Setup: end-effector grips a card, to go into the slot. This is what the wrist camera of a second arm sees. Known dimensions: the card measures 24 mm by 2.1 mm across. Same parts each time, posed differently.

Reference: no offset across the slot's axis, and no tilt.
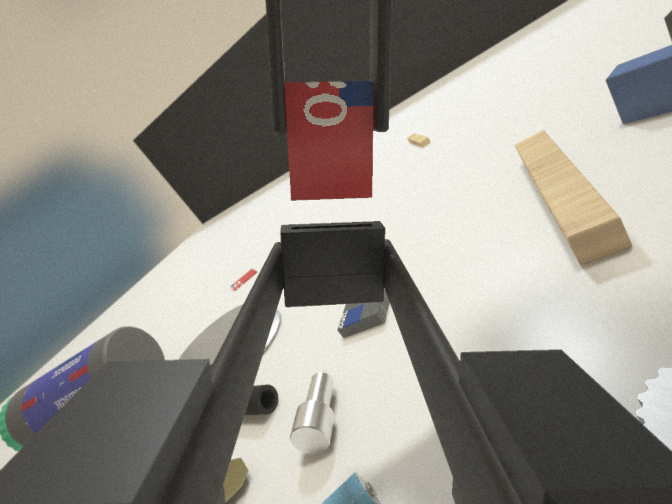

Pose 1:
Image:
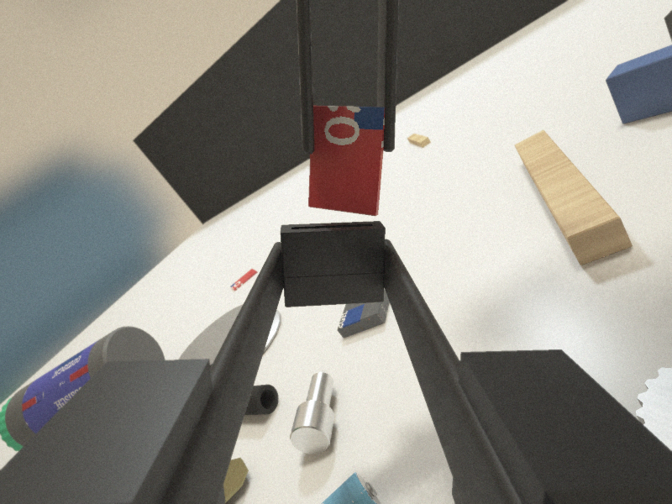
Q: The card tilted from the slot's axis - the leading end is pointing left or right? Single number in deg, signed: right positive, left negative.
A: -4

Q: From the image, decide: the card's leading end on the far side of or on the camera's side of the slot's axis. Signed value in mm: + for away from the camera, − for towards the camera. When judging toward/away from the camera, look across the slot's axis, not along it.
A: 10

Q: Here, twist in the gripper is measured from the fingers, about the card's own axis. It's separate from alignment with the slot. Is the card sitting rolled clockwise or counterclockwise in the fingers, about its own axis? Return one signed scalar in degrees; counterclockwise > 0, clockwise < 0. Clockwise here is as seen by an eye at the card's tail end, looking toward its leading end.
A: -31

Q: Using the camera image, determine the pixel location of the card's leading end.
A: (342, 211)

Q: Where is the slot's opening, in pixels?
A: (332, 226)

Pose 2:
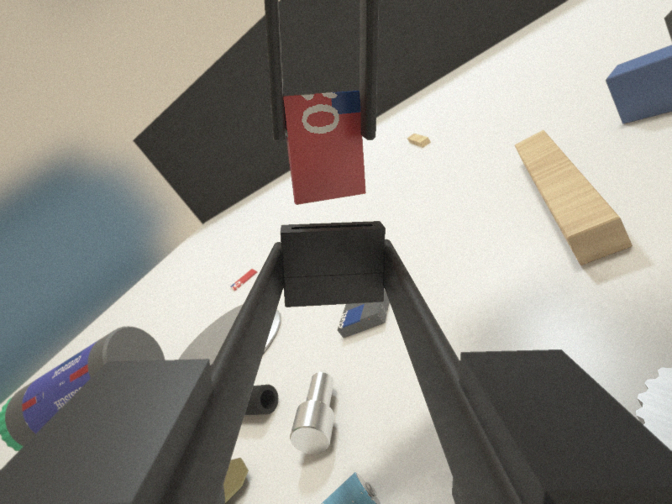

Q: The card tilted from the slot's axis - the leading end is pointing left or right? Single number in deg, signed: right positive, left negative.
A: 4

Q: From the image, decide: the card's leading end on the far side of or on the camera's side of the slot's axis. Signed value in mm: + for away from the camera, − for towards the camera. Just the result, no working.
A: 12

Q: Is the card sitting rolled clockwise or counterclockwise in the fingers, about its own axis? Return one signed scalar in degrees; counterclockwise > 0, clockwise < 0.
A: 16

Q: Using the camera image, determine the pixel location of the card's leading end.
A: (331, 198)

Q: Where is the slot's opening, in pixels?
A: (332, 226)

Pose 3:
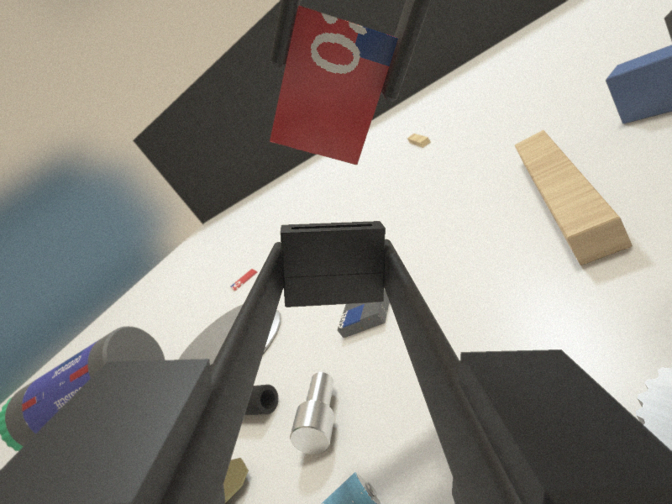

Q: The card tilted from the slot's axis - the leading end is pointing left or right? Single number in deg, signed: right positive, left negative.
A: -17

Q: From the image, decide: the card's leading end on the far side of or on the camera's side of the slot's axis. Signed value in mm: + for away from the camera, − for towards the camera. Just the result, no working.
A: -7

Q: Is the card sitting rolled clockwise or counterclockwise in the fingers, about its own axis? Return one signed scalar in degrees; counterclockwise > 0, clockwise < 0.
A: 0

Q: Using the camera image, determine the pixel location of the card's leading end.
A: (314, 152)

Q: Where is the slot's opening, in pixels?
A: (332, 226)

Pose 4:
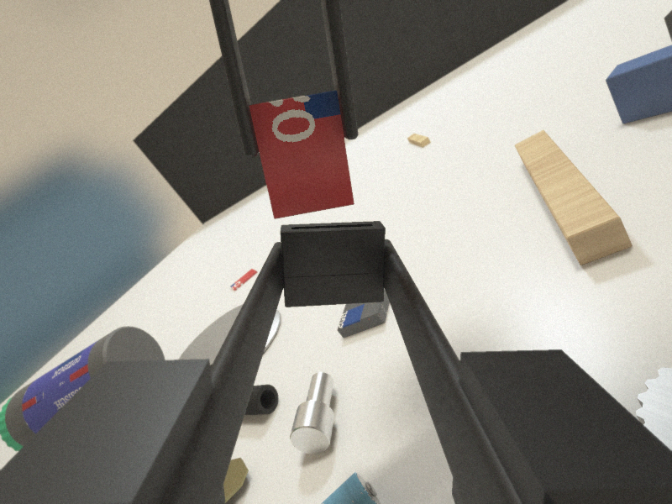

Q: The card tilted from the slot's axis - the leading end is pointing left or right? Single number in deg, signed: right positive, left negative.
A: 8

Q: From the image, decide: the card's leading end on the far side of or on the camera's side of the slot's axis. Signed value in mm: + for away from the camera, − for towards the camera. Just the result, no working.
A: -1

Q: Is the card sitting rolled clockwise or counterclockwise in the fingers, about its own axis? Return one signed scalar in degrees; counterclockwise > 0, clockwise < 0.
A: 0

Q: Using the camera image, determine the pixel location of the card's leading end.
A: (314, 211)

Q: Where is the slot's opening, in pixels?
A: (332, 226)

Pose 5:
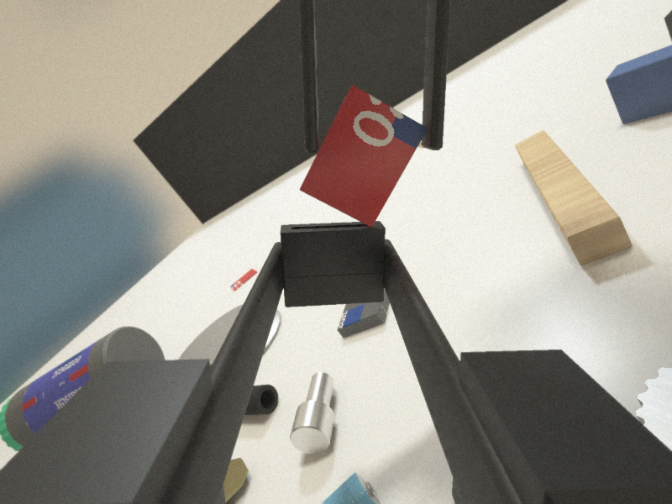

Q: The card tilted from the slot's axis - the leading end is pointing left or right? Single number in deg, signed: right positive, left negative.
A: -29

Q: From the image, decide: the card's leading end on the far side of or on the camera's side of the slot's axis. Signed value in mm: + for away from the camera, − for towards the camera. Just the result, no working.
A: -1

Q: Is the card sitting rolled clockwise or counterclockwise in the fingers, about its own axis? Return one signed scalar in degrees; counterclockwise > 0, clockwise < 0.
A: 0

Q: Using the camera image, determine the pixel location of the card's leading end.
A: (335, 208)

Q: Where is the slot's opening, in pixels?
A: (332, 226)
